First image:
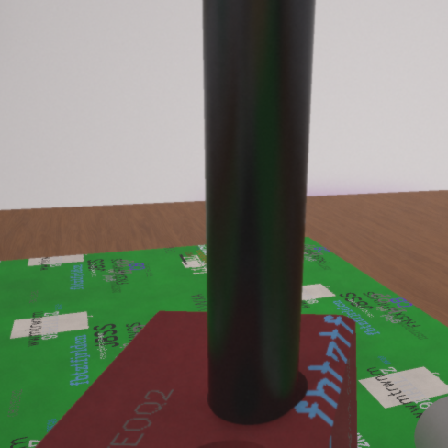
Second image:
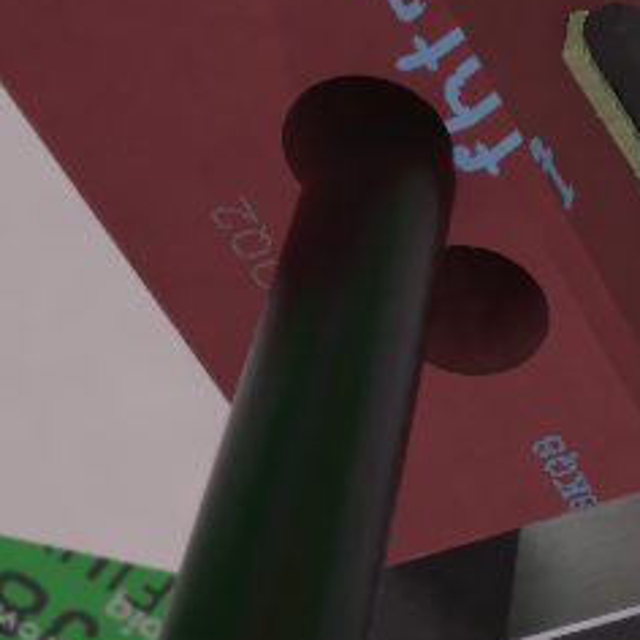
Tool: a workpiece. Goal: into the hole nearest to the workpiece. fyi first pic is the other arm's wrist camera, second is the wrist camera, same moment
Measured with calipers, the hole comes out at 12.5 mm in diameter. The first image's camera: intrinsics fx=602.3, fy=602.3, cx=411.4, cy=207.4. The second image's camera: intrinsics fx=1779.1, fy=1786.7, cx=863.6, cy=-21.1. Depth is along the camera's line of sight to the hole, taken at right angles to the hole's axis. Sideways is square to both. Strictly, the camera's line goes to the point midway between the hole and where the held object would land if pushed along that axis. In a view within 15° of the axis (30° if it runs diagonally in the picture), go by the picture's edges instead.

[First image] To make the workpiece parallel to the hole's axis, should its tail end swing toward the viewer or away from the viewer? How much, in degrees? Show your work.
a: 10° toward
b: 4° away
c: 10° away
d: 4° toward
If it were straight, the workpiece would be seen about 56° from end-on
It's seen about 52° from end-on
Its tail end leans 56 - 52 = 4° toward the viewer, so its tip points away from the viewer
=> b

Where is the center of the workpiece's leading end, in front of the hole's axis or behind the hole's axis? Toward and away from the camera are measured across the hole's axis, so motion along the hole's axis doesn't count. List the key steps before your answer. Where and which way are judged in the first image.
The first image: tip at [253, 395], hole at [258, 389]
The second image: tip at [382, 182], hole at [368, 148]
Let g be the gap along the axis, d the offset away from the first image's camera, and s the offset to the right in the first image
s ≈ -0.6 mm
In the first image it looks -0.6 mm out along the axis: 0.84 g + 0.55 d = -0.6
In the second image it looks 1.9 mm across the axis (right is positive): -0.91 d + 0.41 s = 1.9
Solving: g = 0.8 mm, d = -2.4 mm
=> In front

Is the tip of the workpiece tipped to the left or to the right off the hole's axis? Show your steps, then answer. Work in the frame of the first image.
Tip at [253, 395]
30 mm back along its center line: [257, 160]
If it were straight, that would be at [236, 156]
The difference has a component of 20.5 px to the right
At about 9.69 px/mm, that's 20.5 / 9.69 = 2.1 mm
Its tail end leans asin(2.1 / 30) = 4° that way, so its tip points to the left
=> Left
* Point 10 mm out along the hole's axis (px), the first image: [253, 319]
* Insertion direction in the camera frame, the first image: [-0.02, 0.95, 0.30]
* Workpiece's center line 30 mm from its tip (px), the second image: [306, 480]
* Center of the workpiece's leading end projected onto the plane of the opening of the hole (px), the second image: [385, 175]
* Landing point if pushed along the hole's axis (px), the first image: [254, 401]
